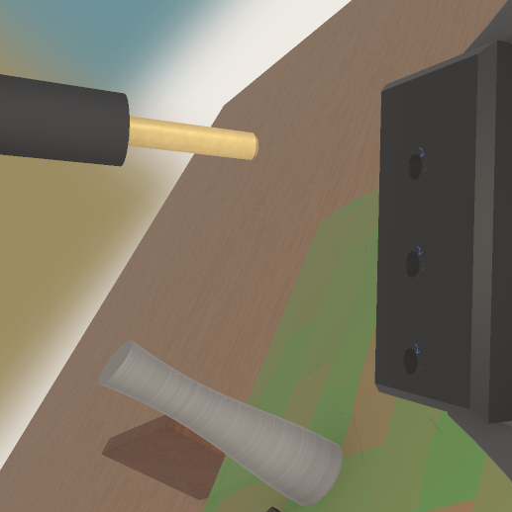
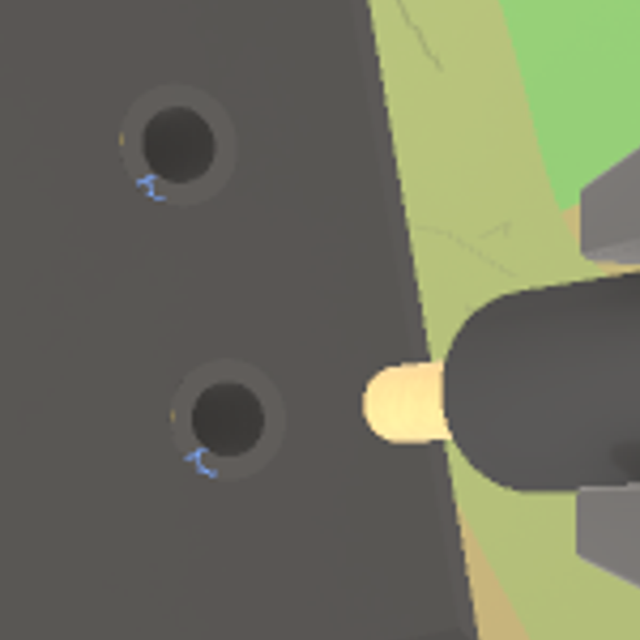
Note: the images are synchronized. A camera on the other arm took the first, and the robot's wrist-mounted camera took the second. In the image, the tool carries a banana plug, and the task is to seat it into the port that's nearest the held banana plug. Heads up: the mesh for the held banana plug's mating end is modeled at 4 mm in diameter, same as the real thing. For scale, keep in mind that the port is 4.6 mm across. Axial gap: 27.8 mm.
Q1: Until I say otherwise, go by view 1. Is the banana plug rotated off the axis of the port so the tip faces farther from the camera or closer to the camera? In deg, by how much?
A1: 0°
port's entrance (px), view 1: (414, 167)
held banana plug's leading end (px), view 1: (255, 146)
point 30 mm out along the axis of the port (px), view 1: (240, 144)
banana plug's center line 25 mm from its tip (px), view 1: (61, 122)
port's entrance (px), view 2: (228, 419)
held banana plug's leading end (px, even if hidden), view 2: (395, 404)
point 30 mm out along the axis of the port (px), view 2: (413, 403)
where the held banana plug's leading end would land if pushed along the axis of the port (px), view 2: (226, 419)
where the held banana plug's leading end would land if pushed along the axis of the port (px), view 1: (415, 167)
